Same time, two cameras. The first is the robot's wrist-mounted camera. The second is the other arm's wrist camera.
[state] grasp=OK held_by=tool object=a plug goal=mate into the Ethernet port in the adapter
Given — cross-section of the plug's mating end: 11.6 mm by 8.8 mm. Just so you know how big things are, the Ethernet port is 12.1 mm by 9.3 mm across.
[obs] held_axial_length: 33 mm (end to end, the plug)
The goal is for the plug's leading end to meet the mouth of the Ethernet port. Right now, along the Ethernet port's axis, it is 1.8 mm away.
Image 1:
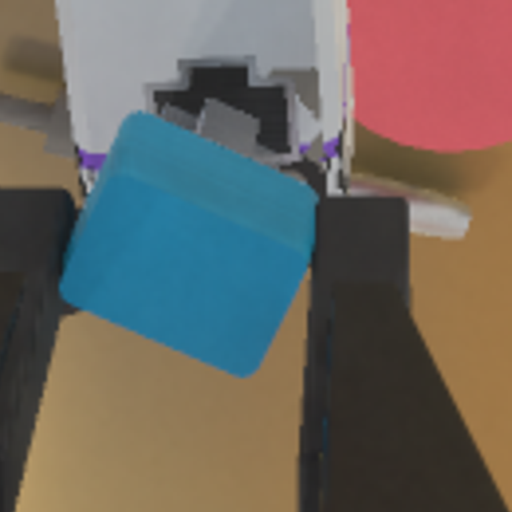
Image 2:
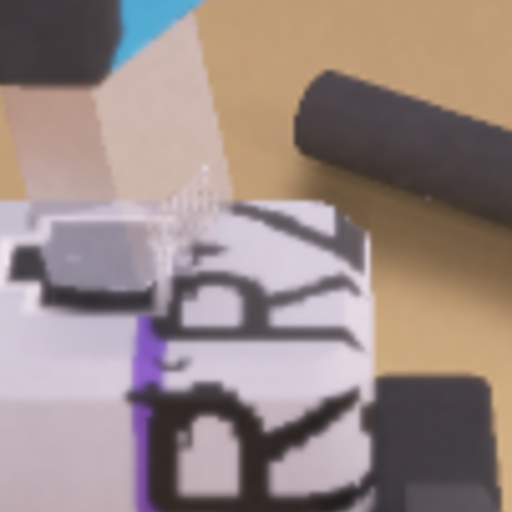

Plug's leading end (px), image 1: [209, 159]
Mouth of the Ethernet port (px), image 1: [222, 122]
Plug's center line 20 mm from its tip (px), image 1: [194, 227]
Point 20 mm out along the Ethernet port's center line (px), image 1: [207, 227]
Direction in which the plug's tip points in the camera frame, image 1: [-0.01, -0.33, 0.94]
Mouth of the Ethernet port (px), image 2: [101, 263]
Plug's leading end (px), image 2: [145, 247]
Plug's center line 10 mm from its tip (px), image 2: [109, 100]
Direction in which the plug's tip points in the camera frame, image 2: [0.18, 0.85, 0.49]
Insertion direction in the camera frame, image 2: [-0.01, 0.86, 0.52]
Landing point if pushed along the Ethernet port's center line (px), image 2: [145, 273]
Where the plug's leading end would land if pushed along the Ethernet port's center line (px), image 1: [211, 150]

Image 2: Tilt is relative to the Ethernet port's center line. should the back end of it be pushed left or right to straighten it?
right

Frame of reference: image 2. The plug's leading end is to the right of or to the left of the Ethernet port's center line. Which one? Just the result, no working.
Right

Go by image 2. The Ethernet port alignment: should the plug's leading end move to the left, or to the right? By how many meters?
Left, 0.003 m

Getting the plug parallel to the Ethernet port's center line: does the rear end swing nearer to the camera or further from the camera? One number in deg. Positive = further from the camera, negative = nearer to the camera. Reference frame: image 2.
-2

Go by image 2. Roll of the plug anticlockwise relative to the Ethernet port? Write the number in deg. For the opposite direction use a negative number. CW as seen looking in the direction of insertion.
-28

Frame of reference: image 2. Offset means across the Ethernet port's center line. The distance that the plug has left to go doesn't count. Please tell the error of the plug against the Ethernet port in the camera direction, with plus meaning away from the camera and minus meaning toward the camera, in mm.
-2 mm

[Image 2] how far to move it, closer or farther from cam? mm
farther, 2 mm
